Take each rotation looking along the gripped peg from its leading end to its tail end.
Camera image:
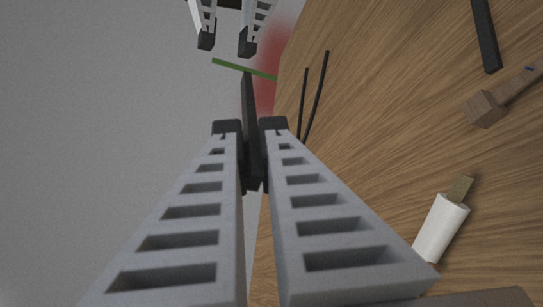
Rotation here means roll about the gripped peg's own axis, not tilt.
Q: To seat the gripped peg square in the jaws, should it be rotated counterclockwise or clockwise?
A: clockwise

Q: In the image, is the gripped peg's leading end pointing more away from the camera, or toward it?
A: away

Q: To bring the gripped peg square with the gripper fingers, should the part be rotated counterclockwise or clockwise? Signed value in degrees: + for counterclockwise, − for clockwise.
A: -19
